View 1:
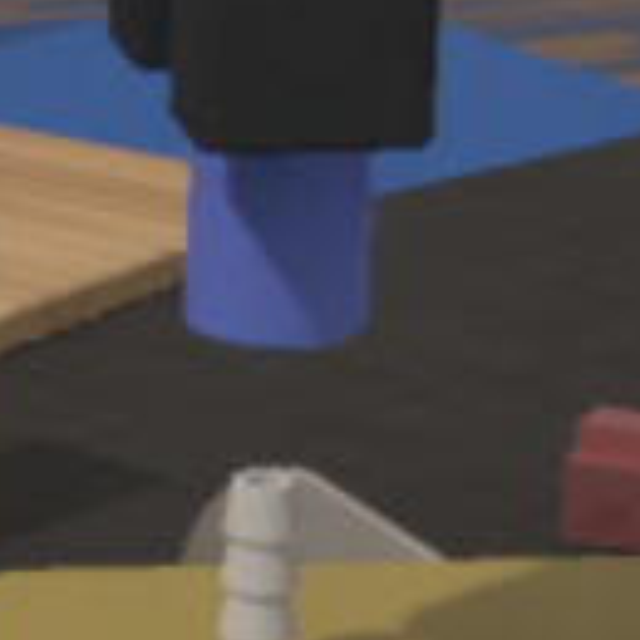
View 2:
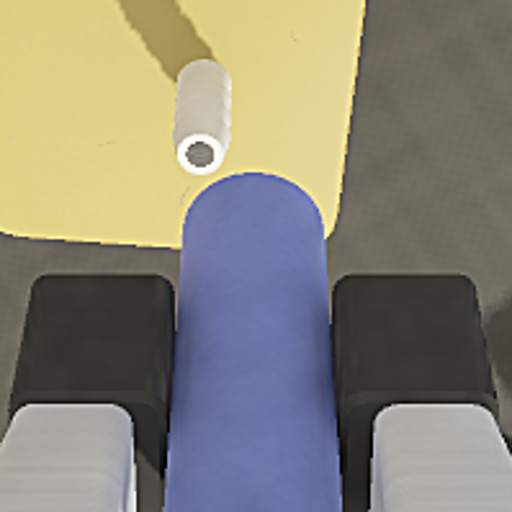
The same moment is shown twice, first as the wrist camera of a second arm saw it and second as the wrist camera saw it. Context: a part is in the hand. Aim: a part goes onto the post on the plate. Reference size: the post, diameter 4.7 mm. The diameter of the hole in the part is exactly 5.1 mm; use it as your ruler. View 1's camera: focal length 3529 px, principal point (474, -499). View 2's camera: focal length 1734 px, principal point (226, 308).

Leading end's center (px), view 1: (274, 323)
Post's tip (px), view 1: (264, 480)
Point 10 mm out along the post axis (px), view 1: (271, 314)
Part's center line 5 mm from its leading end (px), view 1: (278, 238)
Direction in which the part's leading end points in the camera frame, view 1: [-0.04, 1.00, 0.06]
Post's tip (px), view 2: (200, 154)
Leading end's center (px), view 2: (253, 232)
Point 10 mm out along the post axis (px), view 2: (196, 218)
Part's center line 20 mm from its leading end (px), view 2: (253, 391)
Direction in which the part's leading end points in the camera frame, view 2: [0.01, -0.56, 0.83]
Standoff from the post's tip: 10.7 mm
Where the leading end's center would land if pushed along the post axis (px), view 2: (253, 162)
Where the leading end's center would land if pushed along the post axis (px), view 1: (267, 504)

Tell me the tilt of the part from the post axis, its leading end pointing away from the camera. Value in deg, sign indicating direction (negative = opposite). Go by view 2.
0

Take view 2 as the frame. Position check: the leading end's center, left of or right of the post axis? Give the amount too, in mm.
4.3 mm right
